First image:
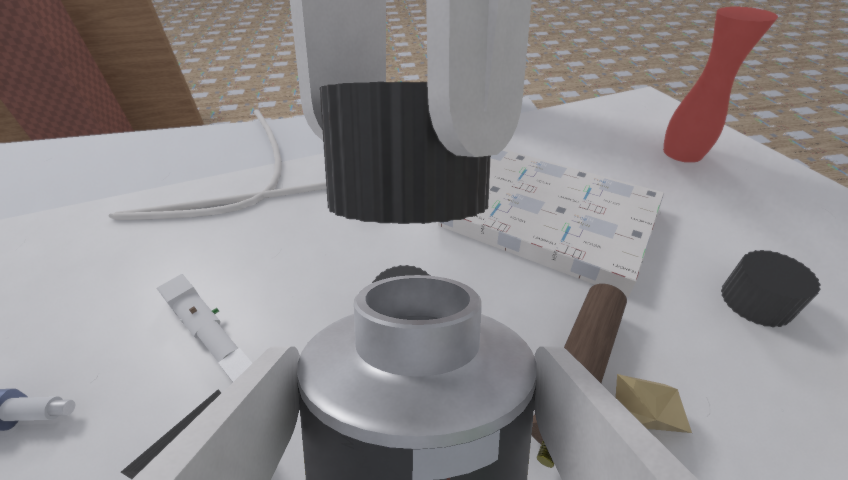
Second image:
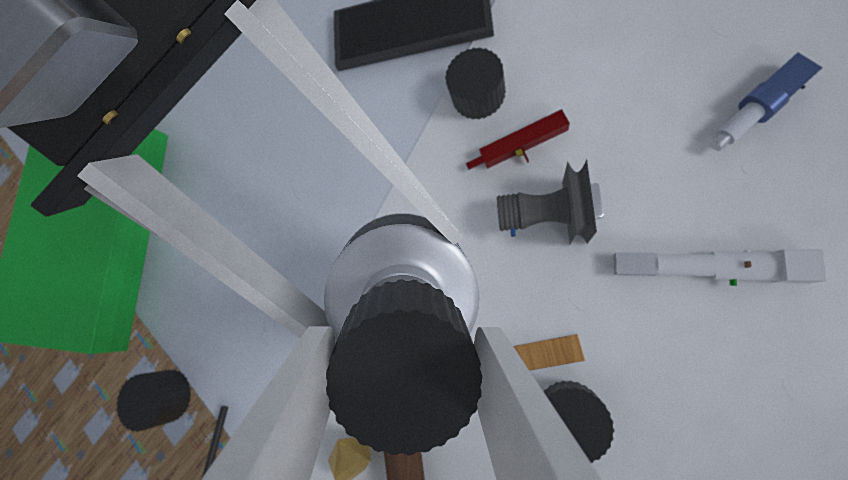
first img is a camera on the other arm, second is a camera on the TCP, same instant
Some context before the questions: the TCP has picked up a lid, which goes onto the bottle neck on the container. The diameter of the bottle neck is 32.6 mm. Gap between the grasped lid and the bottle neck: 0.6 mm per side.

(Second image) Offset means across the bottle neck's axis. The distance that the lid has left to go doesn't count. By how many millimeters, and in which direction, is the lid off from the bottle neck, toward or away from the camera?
2.3 mm toward the camera
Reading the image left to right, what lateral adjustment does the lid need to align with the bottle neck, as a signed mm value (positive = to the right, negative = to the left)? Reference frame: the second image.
-0.9 mm
